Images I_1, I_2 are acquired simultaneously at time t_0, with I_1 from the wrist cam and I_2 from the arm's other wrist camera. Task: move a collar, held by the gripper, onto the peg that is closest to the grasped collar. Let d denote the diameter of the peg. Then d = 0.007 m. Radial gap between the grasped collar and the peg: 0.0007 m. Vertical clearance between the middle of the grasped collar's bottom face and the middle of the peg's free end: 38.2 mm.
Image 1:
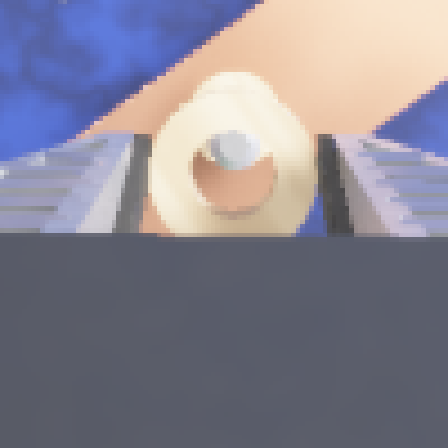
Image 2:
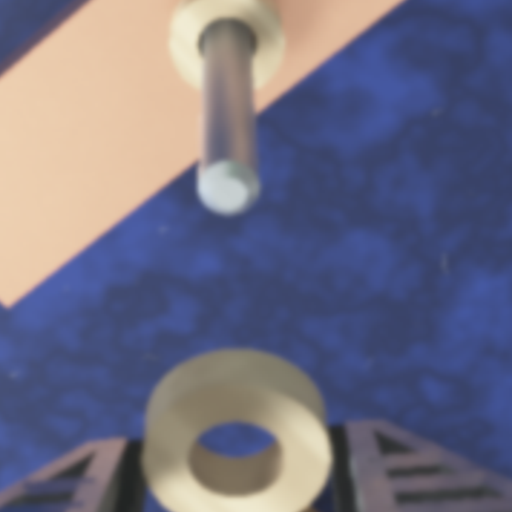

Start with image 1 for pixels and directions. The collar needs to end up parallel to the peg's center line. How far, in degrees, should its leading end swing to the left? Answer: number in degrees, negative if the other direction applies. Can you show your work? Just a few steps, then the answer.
Leading end at (233, 167)
10 mm back along its center line: (232, 181)
If it were straight, that would be at (232, 181)
The difference has a component of 0.0 px to the right
At about 10.78 px/mm, that's 0.0 / 10.78 = 0.0 mm
Its back end leans asin(0.0 / 10) = 0° that way
=> 0

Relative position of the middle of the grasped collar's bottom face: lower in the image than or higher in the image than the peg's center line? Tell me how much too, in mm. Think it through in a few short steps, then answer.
Leading end at (233, 167), peg at (234, 145)
Gap along the axis ≈ 38.2 mm
Pushed straight on, it lands at (233, 132)
Its miss has a component of 12.8 px toward the top of the picture
Scale that way ≈ 7.45 px/mm
Offset = 12.8 / 7.45 = 1.7 mm
=> 1.7 mm higher

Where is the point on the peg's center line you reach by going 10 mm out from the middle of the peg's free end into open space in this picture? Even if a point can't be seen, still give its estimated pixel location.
(234, 153)

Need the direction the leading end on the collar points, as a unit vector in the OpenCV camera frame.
[0.05, 0.00, 1.00]

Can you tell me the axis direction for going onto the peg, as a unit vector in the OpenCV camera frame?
[0.05, 0.00, 1.00]

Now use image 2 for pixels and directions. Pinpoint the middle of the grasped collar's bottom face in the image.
(235, 420)

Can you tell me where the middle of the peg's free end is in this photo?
(229, 194)

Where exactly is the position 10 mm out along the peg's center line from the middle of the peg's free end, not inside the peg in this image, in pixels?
(229, 240)

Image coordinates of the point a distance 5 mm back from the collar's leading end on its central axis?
(236, 457)

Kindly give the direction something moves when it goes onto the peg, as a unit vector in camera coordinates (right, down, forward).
[-0.02, -0.47, 0.88]

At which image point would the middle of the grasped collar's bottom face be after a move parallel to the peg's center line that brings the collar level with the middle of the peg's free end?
(232, 206)
